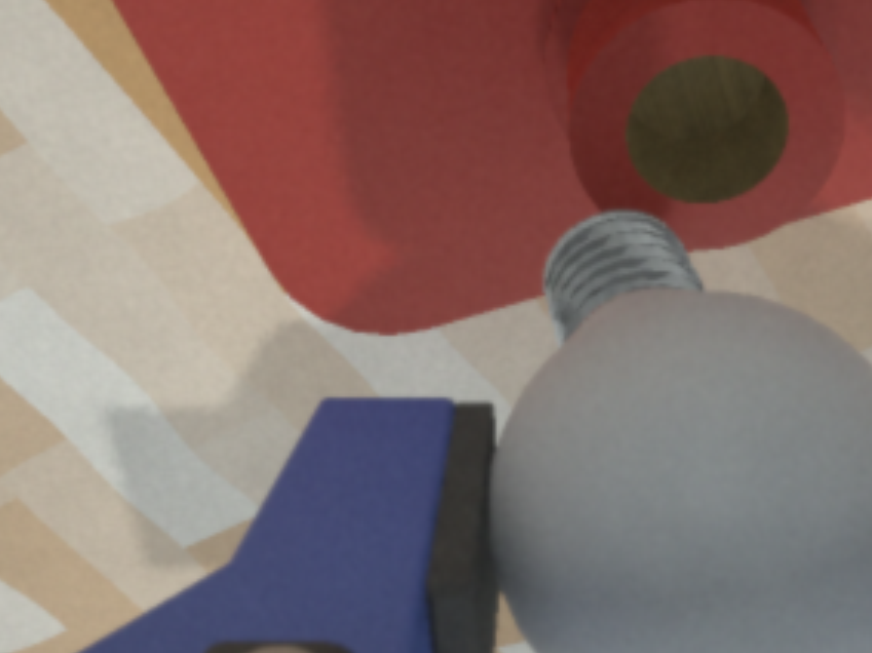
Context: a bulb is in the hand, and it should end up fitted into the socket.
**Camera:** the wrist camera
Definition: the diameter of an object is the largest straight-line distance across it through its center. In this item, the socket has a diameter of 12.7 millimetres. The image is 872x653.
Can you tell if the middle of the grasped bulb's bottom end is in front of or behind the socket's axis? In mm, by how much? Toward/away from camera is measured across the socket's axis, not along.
behind, 9.3 mm
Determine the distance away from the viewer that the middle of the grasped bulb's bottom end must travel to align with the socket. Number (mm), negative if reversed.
-9.3
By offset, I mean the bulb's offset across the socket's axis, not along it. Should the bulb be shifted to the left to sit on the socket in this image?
No
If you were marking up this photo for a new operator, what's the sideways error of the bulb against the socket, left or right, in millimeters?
Left, 9.0 mm
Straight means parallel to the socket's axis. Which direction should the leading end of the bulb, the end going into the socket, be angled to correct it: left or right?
right
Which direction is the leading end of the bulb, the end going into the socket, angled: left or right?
left
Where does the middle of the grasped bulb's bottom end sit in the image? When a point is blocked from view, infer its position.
(613,270)
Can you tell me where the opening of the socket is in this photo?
(707,132)
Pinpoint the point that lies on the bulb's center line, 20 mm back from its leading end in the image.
(675,430)
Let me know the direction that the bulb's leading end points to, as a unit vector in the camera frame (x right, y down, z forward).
[-0.19, -0.52, 0.83]
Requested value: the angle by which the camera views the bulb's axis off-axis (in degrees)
34.4 degrees
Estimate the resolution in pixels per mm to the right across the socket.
12.9
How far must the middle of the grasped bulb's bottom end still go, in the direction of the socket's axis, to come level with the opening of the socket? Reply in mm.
3.2 mm
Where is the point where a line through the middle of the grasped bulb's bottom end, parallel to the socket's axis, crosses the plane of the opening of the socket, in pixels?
(612,250)
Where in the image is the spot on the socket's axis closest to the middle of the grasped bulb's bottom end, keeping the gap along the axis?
(711,150)
